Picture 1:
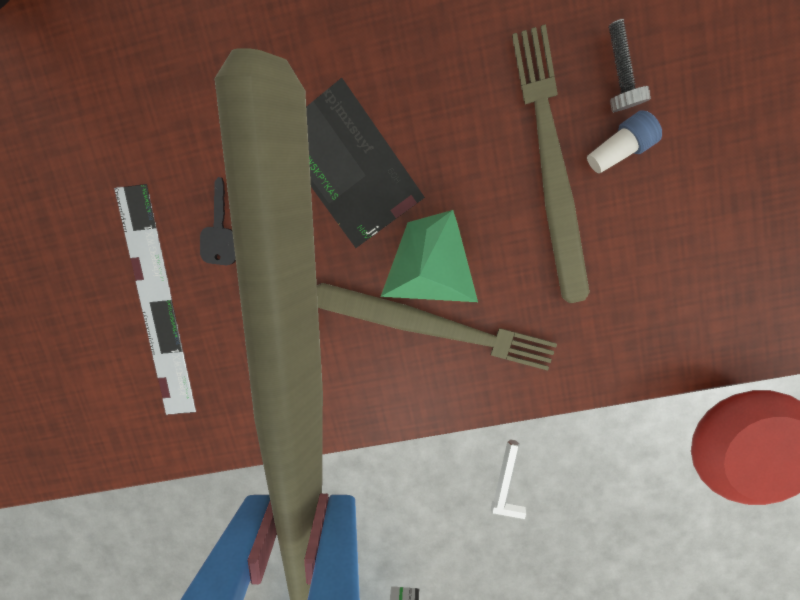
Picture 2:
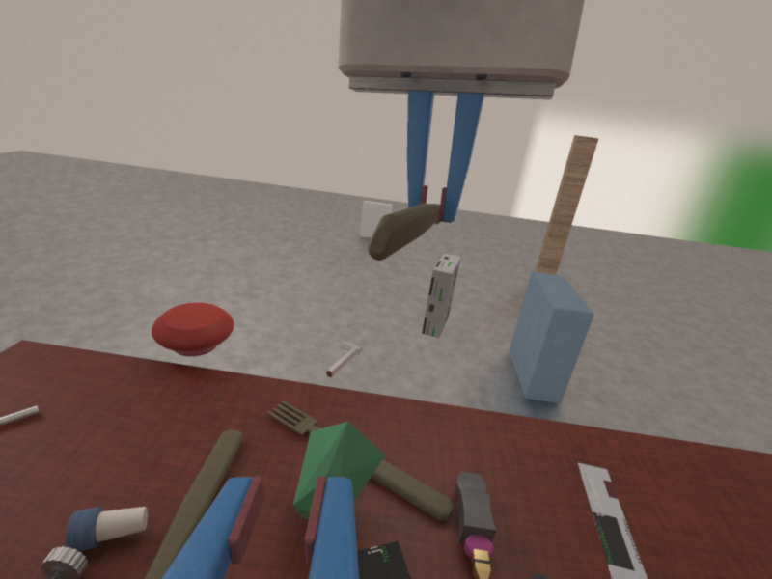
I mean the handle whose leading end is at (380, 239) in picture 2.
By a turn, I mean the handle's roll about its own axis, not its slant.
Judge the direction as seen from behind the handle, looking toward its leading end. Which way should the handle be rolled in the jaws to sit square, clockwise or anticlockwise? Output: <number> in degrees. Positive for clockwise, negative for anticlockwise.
21.7
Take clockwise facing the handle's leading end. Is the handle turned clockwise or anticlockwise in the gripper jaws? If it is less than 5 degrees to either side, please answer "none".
clockwise
